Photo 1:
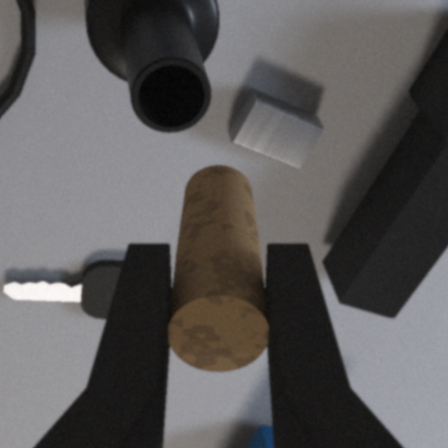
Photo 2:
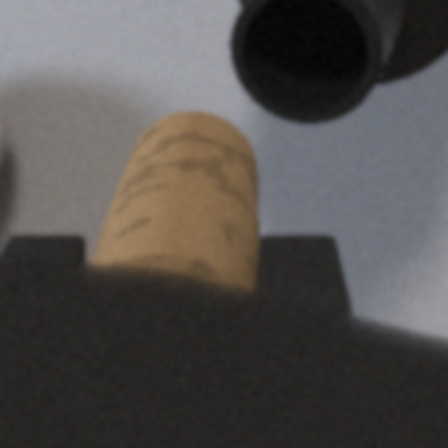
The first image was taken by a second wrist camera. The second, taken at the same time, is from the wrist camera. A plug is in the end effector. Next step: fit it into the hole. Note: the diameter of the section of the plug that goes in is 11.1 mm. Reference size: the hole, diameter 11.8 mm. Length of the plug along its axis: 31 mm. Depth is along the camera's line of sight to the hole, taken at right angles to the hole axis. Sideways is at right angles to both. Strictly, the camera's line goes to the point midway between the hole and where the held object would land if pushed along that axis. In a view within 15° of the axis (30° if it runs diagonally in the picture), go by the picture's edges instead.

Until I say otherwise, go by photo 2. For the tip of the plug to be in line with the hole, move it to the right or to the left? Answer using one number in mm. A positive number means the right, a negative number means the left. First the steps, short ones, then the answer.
Tip at (194, 171), hole at (305, 52)
Gap along the axis ≈ 33.2 mm
Pushed straight in, it lands at (270, 52)
Its miss has a component of 29.4 px to the left
Scale that way ≈ 10.81 px/mm
Offset = 29.4 / 10.81 = 2.7 mm
So: 2.7
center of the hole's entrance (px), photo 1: (171, 97)
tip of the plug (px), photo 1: (218, 194)
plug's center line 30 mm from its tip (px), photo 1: (218, 331)
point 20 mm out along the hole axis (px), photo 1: (185, 152)
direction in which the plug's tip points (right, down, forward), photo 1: [0.00, -0.62, 0.78]
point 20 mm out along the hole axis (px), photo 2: (266, 118)
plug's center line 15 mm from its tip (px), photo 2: (180, 245)
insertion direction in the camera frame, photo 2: [0.15, -0.30, 0.94]
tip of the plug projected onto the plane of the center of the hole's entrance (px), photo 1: (189, 95)
